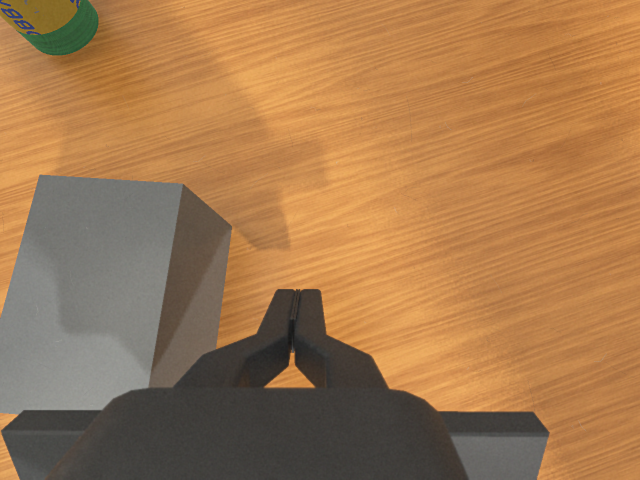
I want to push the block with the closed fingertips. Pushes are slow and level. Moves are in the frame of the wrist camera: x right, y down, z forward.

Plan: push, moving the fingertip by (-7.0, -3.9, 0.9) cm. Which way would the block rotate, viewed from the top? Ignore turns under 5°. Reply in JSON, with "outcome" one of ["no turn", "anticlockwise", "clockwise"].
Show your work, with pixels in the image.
The push goes from (298, 304) to (137, 208).
In the image, it goes mostly left.
The center of mass is at (139, 292). Projected to the push's height, it's at (134, 292).
The push's line passes above the center of mass.
Pushing left, above the center of mass, turns it counterclockwise.
Answer: {"outcome": "anticlockwise"}
